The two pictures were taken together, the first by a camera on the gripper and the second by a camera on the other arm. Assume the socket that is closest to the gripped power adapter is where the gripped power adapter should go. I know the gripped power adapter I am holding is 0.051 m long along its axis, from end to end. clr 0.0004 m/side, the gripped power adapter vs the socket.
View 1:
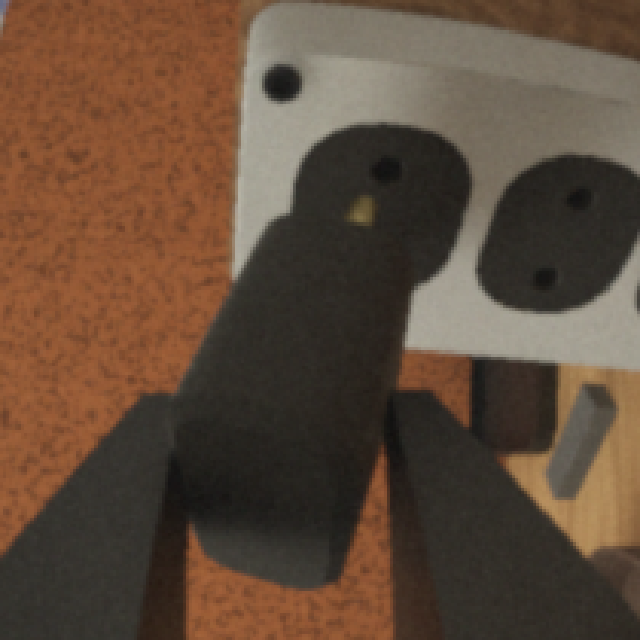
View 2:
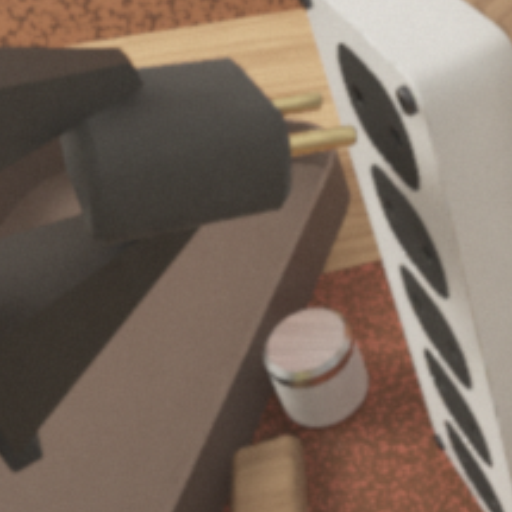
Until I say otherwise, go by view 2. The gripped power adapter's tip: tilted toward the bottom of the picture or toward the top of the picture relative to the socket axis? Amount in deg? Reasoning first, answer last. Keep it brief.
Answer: Tip at [336, 117]
50 mm back along its center line: [78, 157]
If it were straight, that would be at [99, 224]
The difference has a component of 68.0 px toward the top of the picture
At about 5.35 px/mm, that's 68.0 / 5.35 = 12.7 mm
Its rear end leans asin(12.7 / 50) = 15° that way, so its tip points toward the bottom of the picture
So: down, 15°
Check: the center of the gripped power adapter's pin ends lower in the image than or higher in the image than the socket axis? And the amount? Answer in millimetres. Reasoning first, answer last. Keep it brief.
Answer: Tip at [336, 117], socket at [376, 116]
Gap along the axis ≈ 7.9 mm
Pushed straight in, it lands at [370, 101]
Its miss has a component of 16.6 px toward the top of the picture
Scale that way ≈ 4.69 px/mm
Offset = 16.6 / 4.69 = 3.5 mm
So: higher, 3.5 mm
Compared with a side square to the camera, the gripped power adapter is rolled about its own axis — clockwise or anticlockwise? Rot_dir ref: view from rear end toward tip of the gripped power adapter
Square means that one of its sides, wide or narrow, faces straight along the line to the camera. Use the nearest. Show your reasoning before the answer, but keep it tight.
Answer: Across its tip, its midline runs from [336, 126] to [336, 107]
Square to the camera, that would run from [338, 126] to [335, 107]
So it's rolled about 26° clockwise
So: clockwise
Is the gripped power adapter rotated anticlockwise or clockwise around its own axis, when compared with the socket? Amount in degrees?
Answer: anticlockwise, 6°
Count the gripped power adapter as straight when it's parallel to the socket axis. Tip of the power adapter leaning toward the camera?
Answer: No
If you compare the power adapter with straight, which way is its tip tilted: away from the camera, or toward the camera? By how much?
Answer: Away from the camera, 10 degrees
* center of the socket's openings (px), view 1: [378, 217]
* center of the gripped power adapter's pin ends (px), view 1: [361, 253]
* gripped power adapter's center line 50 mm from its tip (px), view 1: [260, 511]
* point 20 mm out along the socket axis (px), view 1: [389, 298]
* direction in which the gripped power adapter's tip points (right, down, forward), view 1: [0.31, -0.77, 0.55]
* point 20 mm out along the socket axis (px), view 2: [290, 156]
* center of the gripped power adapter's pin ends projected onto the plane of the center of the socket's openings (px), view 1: [358, 223]
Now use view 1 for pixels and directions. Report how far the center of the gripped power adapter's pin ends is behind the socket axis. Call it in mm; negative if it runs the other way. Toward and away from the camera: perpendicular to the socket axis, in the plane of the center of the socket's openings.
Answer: 0.8
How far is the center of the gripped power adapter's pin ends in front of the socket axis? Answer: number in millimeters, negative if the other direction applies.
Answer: -0.8
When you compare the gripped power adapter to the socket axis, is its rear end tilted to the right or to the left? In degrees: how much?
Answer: left, 17°
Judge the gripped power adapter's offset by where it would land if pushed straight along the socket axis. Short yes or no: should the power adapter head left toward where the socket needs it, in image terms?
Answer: No
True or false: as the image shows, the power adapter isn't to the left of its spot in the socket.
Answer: False
